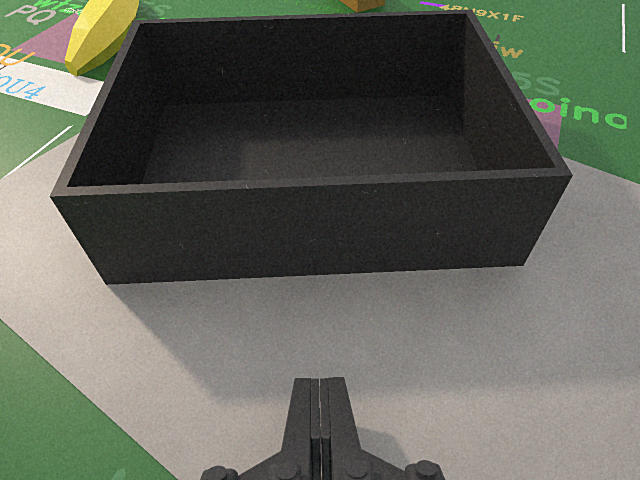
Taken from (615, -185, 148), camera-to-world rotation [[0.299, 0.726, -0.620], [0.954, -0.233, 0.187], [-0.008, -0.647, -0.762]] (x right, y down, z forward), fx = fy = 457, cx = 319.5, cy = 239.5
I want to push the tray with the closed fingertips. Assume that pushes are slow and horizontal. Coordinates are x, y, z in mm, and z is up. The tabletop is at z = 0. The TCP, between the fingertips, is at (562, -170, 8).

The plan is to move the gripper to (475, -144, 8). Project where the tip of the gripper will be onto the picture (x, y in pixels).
(316, 192)

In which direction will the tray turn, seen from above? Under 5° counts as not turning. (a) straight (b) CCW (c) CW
a

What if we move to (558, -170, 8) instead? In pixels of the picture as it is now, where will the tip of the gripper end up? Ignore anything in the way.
(316, 385)

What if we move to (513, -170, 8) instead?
(281, 275)

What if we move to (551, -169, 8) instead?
(312, 362)

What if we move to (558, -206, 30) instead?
(185, 392)
